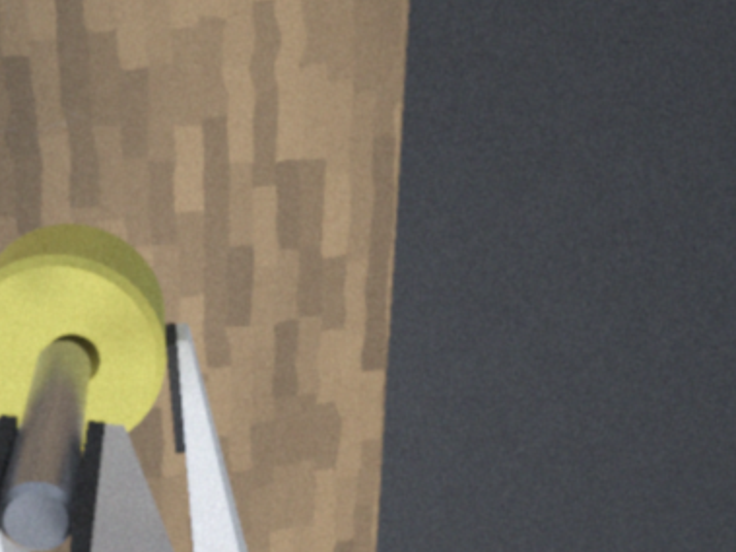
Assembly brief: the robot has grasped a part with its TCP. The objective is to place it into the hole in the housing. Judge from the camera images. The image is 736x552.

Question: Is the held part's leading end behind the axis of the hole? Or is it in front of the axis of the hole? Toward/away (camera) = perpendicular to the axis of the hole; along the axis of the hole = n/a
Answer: in front

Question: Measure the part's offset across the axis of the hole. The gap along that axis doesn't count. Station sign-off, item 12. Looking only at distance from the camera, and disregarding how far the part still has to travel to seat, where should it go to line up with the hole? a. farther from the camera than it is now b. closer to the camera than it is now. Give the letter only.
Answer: a

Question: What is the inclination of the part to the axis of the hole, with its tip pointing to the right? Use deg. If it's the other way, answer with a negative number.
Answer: -2

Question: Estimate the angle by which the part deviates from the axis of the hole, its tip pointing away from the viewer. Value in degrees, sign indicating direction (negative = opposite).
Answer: 2

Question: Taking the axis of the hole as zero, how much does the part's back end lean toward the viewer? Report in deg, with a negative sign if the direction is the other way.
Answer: 2

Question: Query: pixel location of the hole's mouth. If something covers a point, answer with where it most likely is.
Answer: (72, 360)

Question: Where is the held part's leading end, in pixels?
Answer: (63, 364)

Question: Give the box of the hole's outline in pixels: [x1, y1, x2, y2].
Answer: [44, 333, 100, 385]

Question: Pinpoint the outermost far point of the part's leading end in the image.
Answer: (58, 384)

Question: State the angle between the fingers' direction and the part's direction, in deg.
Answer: 2 deg

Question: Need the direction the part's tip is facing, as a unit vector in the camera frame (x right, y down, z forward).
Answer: [-0.09, -0.34, 0.93]

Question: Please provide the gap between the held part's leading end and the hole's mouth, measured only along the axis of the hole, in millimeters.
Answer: 11 mm

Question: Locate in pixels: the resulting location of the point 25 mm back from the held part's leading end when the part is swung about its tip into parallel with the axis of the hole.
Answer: (45, 429)

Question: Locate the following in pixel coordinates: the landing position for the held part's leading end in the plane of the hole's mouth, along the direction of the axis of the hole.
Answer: (69, 343)
